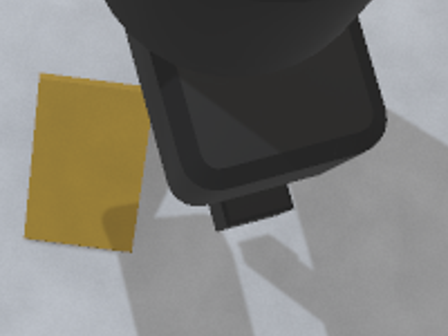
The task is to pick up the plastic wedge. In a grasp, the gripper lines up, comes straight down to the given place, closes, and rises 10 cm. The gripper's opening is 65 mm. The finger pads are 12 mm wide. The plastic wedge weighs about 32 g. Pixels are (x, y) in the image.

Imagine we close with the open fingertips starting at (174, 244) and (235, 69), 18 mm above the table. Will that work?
No
